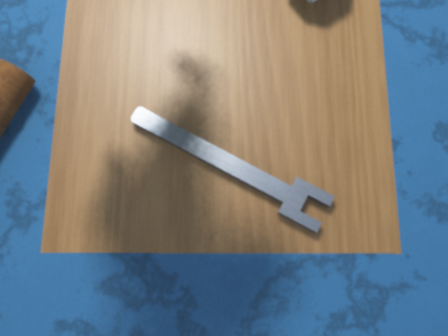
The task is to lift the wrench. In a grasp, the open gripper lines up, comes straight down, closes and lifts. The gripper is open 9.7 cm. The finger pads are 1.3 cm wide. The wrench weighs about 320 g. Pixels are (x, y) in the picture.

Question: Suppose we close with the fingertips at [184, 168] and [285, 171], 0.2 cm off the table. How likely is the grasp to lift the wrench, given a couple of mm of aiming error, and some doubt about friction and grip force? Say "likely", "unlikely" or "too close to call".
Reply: too close to call
